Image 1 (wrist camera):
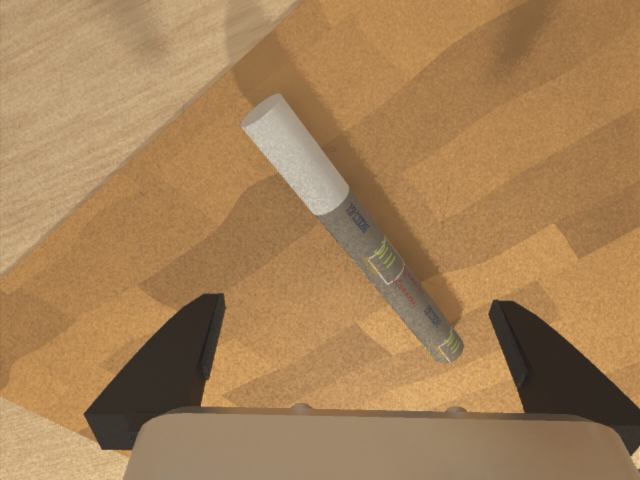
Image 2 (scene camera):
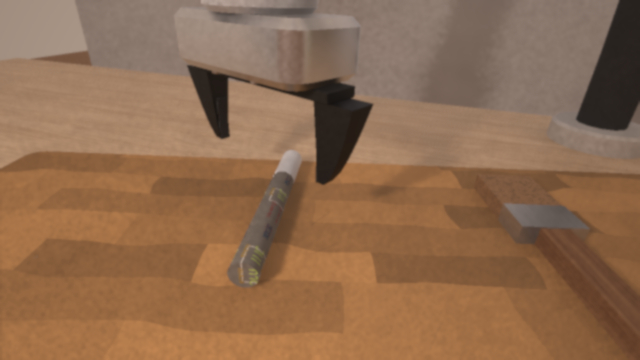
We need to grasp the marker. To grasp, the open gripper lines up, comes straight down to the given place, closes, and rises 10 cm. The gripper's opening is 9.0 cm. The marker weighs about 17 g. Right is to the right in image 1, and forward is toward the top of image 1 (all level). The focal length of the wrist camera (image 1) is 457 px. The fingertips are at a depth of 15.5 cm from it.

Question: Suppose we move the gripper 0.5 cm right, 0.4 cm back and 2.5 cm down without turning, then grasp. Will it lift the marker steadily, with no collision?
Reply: No
